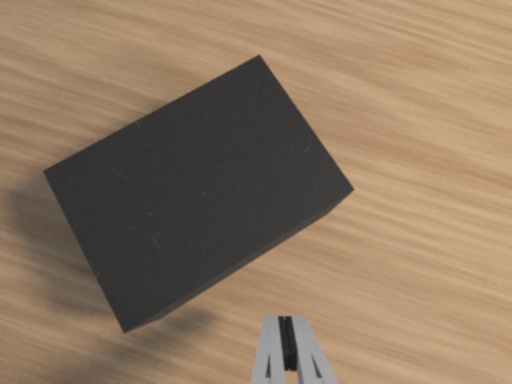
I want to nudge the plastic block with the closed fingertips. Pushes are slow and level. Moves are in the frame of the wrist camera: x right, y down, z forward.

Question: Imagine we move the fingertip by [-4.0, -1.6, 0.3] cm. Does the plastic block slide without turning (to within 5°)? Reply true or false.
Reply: false
